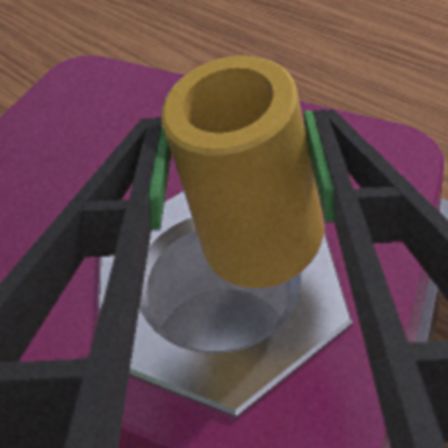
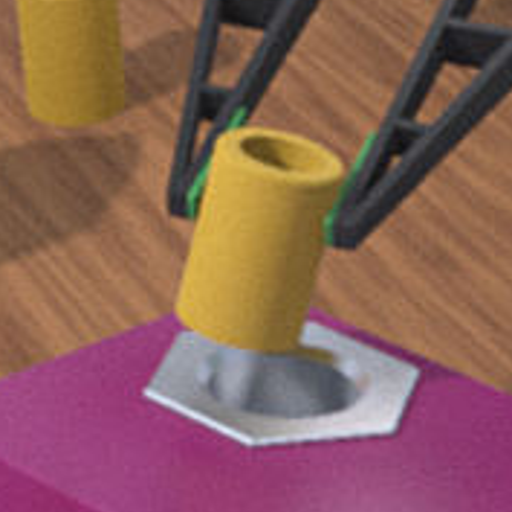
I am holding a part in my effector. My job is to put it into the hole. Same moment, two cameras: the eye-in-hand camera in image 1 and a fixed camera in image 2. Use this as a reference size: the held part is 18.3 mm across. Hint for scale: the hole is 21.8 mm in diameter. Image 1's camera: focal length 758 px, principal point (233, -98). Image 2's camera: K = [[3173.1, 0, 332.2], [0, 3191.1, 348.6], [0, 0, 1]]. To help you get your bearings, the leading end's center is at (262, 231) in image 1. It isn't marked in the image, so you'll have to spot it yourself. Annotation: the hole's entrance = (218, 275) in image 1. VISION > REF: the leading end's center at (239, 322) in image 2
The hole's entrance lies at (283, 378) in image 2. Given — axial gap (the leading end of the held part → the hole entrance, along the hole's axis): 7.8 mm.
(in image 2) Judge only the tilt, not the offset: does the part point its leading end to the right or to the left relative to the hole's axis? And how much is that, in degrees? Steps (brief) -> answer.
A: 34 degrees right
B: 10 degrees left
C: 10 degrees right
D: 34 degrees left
Leading end at (239, 322)
20 mm back along its center line: (271, 193)
If it were straight, that would be at (247, 191)
The difference has a component of 24.2 px to the right
At about 7.19 px/mm, that's 24.2 / 7.19 = 3.4 mm
Its rear end leans asin(3.4 / 20) = 10° that way, so its leading end points to the left
So: B

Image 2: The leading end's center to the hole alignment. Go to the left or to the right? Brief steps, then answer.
Leading end at (239, 322), hole at (283, 378)
Gap along the axis ≈ 7.8 mm
Pushed straight in, it lands at (235, 371)
Its miss has a component of 47.8 px to the left
Scale that way ≈ 7.02 px/mm
Offset = 47.8 / 7.02 = 6.8 mm
So: right

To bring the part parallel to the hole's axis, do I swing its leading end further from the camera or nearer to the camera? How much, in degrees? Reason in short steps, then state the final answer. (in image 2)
If it were straight, the part would be seen about 65° from end-on
It's seen about 67° from end-on
Its rear end leans 67 - 65 = 2° further from the camera, so its leading end points nearer to the camera
So: 2 degrees further

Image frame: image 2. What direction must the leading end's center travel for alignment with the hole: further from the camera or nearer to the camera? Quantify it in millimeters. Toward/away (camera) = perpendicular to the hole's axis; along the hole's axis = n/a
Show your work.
Image 2: leading end at (239, 322), hole at (283, 378)
Image 1: leading end at (262, 231), hole at (218, 275)
Let g be the gap along the axis, d the offset away from image 2's camera, and s the offset to the right in image 2
s ≈ -6.8 mm
In image 2 it looks 7.5 mm out along the axis: 0.9 g + 0.44 d = 7.5
In image 1 it looks 5.3 mm out along the axis: 0.65 g - 0.74 d - 0.19 s = 5.3
Solving: g = 7.7 mm, d = 1.3 mm
So: 1.3 mm nearer
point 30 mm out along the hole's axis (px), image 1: (207, 115)
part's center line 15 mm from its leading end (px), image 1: (243, 158)
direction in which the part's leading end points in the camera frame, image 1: [0.19, 0.87, 0.46]
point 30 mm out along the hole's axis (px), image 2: (297, 183)
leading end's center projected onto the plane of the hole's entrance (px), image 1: (263, 269)

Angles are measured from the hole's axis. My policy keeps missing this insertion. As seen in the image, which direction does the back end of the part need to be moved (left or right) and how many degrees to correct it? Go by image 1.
Right, 9 degrees

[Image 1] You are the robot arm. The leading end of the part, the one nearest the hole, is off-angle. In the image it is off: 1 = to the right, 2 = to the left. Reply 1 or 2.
1

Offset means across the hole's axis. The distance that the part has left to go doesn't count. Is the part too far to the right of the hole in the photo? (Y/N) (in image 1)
Y
